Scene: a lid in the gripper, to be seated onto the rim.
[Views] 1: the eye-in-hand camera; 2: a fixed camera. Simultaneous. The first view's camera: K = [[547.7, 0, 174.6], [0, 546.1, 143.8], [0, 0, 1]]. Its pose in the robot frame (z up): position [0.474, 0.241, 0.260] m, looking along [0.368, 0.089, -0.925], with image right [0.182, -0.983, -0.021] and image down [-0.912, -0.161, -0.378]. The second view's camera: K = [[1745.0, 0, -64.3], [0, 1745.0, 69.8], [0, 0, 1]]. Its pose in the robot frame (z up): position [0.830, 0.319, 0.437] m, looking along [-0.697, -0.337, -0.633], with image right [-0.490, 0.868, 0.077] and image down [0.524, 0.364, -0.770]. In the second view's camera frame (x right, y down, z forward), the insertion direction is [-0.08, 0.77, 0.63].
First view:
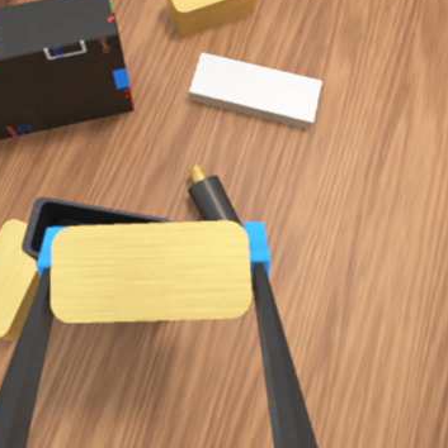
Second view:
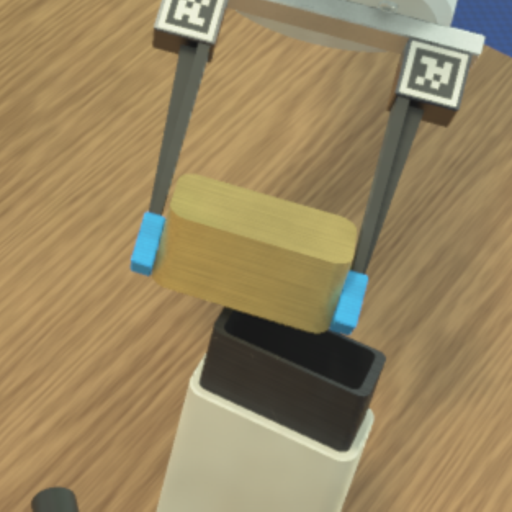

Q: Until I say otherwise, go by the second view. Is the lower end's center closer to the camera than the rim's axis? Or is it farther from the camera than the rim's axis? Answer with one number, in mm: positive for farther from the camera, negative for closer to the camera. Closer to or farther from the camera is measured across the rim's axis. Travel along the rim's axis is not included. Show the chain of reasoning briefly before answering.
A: The second view: lower end at (242, 286), rim at (299, 341)
The first view: lower end at (157, 269), rim at (97, 236)
Let g be the gap along the axis, d the offset away from the second view's camera, and s the offset to the right in the second view
s ≈ -18.0 mm
In the second view it looks 9.2 mm out along the axis: 0.7 g + 0.71 d + 0.02 s = 9.2
In the first view it looks -17.3 mm out along the axis: 0.27 g - 0.77 d + 0.58 s = -17.3
Solving: g = 3.4 mm, d = 10.1 mm
Answer: 10.1

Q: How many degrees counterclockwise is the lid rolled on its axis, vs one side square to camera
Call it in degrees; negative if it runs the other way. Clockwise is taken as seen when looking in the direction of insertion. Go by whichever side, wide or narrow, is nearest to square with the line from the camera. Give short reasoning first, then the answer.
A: Across its lower end, its midline runs from (155, 260) to (331, 313)
Square to the camera, that would run from (155, 258) to (330, 315)
So it's rolled about 2° counterclockwise
Answer: 2

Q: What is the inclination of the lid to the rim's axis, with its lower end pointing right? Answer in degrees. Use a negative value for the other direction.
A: -1

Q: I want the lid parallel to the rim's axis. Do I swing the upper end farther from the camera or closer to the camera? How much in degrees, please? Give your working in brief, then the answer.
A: Lower end at (242, 286)
20 mm back along its center line: (261, 225)
If it were straight, that would be at (257, 233)
The difference has a component of 9.2 px farther from the camera
At about 2.6 px/mm, that's 9.2 / 2.6 = 3.5 mm
Its upper end leans asin(3.5 / 20) = 10° that way, so its lower end points closer to the camera
Answer: closer, 10°

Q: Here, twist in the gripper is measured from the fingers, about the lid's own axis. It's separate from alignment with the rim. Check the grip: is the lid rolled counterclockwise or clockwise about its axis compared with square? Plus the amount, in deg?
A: 0°

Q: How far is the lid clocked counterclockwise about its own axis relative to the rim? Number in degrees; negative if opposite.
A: 12

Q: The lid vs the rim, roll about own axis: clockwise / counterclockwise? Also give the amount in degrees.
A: counterclockwise, 12°

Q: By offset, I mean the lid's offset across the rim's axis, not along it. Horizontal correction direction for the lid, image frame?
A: right

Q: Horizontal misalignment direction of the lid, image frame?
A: left
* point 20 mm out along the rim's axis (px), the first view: (86, 219)
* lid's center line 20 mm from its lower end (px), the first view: (150, 271)
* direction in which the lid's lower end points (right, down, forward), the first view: [0.05, 0.21, 0.98]
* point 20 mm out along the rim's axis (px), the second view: (315, 288)
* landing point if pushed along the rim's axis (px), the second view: (240, 295)
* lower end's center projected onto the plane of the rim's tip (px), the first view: (157, 271)

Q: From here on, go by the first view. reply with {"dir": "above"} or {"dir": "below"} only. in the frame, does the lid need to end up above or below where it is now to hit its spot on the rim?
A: {"dir": "above"}

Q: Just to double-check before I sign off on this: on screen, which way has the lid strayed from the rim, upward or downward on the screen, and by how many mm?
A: Downward, 10.4 mm

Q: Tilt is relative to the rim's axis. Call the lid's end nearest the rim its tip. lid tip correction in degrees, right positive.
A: -2
